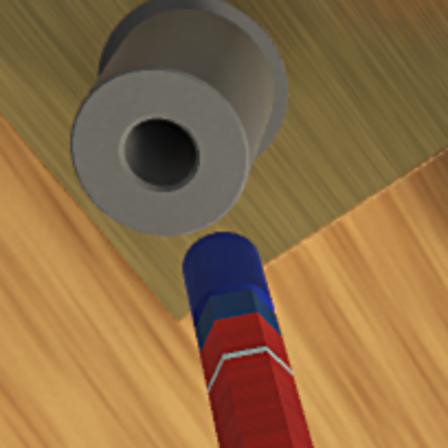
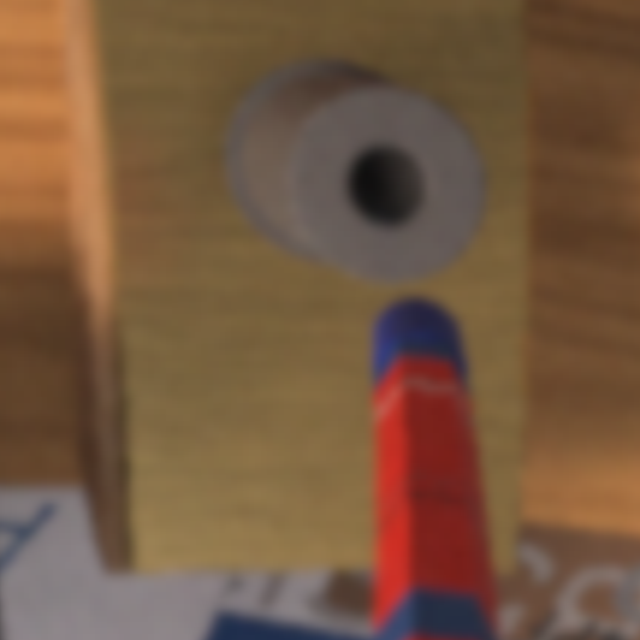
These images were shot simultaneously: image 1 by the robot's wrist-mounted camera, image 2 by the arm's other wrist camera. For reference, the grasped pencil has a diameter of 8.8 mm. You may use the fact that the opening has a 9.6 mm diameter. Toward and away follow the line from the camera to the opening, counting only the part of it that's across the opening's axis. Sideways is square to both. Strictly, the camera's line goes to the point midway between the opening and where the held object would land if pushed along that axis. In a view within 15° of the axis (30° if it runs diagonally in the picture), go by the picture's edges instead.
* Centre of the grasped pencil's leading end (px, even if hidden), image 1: (220, 261)
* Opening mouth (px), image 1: (159, 154)
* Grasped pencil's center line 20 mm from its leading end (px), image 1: (245, 361)
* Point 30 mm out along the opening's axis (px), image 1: (112, 248)
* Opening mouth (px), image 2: (389, 185)
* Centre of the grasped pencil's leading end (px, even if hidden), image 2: (418, 335)
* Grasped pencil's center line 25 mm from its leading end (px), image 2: (426, 430)
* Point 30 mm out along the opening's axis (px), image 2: (472, 221)
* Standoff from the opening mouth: 3.4 cm
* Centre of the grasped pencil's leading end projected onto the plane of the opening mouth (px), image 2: (332, 277)
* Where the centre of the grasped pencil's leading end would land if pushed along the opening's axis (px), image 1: (259, 151)
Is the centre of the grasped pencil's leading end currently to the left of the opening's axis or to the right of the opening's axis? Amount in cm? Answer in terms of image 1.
Right, 1.2 cm
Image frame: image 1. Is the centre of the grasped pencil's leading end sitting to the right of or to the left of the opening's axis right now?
Right
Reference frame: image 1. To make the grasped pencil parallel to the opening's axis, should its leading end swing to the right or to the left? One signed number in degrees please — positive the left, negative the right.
-17
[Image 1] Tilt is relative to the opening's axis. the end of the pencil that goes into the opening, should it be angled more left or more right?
right
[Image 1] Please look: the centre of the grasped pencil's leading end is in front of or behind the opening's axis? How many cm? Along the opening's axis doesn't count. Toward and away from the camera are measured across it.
In front, 0.6 cm
